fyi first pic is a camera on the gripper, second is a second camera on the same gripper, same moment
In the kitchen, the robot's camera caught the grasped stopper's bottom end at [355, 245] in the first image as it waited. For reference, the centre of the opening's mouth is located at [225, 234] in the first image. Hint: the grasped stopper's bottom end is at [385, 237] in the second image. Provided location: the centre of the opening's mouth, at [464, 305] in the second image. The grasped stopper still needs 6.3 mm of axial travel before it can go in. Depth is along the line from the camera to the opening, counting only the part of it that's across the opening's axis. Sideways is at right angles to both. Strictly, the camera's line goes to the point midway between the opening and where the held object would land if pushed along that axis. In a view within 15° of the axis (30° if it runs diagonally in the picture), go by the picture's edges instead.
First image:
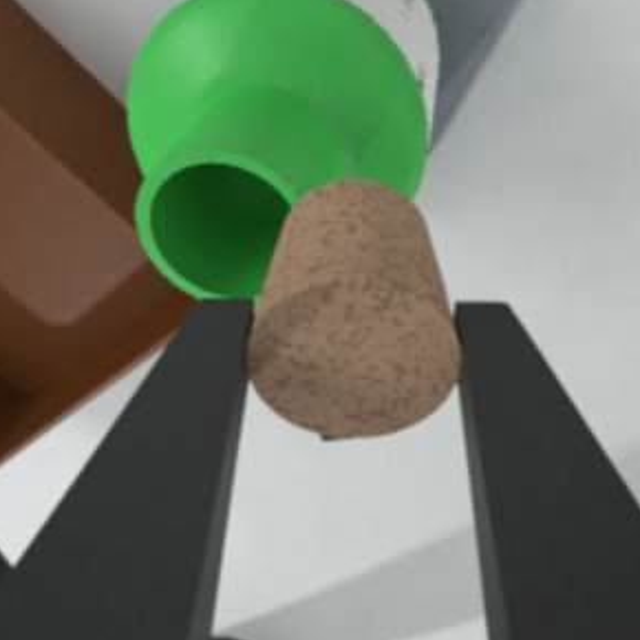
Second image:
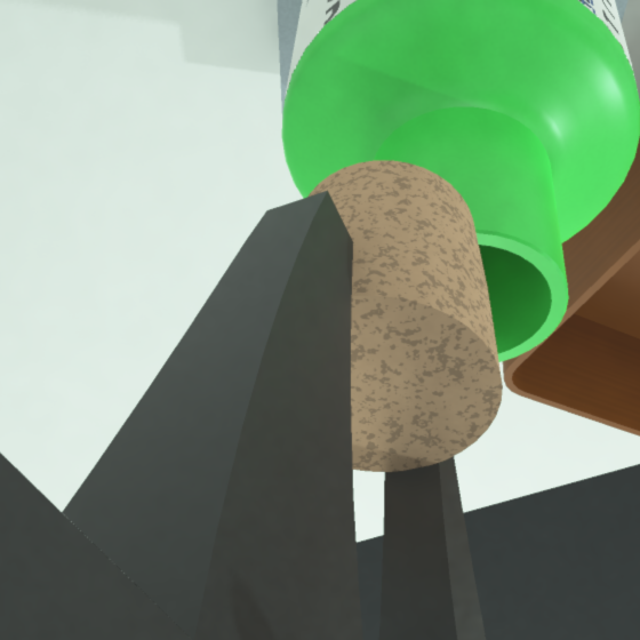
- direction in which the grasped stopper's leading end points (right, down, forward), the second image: [0.05, -0.68, 0.74]
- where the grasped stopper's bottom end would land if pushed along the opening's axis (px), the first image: [360, 225]
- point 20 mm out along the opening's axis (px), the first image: [189, 301]
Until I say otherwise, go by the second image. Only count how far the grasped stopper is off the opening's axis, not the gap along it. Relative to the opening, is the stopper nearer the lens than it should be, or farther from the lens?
Nearer
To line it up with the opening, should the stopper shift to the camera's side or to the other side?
the other side
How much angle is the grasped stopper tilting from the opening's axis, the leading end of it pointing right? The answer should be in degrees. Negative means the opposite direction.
0.4
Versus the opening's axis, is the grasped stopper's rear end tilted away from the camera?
no
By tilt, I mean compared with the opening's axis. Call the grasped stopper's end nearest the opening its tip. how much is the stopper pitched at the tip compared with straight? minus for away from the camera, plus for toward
-7.5°
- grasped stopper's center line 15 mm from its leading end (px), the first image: [354, 302]
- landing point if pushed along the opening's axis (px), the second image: [387, 205]
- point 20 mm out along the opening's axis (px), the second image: [467, 410]
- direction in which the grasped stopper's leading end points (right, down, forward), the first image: [0.00, -0.62, 0.78]
